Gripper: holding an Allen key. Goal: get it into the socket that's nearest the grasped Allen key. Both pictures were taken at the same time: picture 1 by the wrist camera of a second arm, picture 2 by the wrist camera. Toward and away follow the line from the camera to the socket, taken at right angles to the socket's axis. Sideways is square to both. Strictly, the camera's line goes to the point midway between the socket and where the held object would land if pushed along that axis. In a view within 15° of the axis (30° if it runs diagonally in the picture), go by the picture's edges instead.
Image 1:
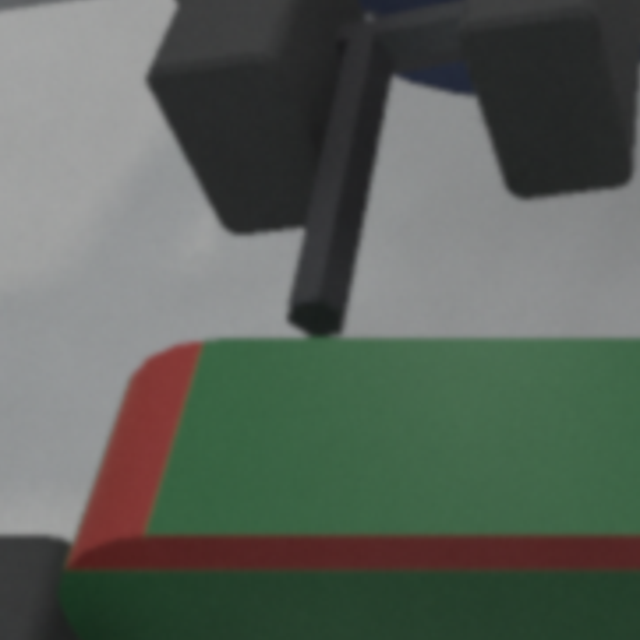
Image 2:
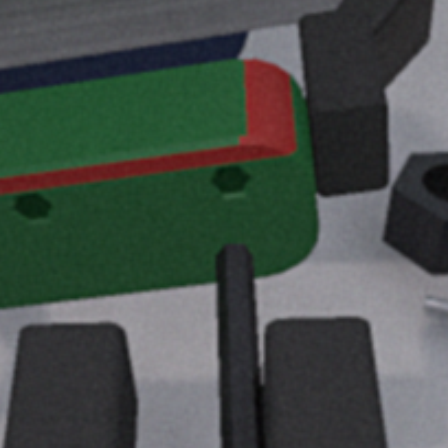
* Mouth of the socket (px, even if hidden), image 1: [279, 400]
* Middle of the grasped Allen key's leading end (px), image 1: [315, 320]
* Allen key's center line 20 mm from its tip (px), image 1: [353, 139]
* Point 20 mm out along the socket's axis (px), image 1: [329, 201]
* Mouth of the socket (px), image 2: [230, 182]
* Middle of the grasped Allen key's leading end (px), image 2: [234, 254]
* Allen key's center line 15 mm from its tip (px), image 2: [238, 353]
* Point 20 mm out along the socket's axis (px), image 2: [233, 306]
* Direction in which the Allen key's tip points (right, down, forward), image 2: [-0.03, -0.80, 0.60]
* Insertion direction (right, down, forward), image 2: [-0.02, -0.81, 0.59]
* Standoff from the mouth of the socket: 10.0 mm
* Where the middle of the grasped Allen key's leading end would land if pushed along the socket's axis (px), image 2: [232, 196]
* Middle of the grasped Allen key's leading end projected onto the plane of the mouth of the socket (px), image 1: [290, 424]
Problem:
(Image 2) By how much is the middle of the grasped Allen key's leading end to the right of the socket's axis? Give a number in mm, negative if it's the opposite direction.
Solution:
0.2
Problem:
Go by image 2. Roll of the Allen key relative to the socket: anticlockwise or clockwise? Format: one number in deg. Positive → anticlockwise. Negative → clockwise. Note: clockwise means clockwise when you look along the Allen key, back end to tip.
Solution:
-12
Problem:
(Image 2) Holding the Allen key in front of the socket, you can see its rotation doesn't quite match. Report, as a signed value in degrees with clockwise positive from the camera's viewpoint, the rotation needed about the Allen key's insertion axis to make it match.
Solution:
-12 degrees
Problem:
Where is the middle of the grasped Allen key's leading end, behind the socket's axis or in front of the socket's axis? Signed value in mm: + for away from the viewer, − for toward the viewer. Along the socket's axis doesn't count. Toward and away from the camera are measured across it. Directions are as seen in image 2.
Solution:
2.3
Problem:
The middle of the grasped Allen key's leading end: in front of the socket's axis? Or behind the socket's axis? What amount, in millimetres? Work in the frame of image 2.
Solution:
2.3 mm behind
